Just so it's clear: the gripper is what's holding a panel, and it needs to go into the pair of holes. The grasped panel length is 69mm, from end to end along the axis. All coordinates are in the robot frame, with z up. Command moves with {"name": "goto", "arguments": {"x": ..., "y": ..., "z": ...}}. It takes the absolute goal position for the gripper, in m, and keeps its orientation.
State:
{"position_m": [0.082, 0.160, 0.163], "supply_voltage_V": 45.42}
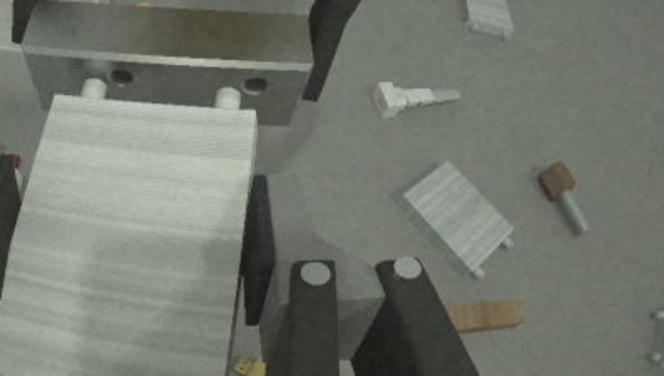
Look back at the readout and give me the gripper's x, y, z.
[0.082, 0.160, 0.163]
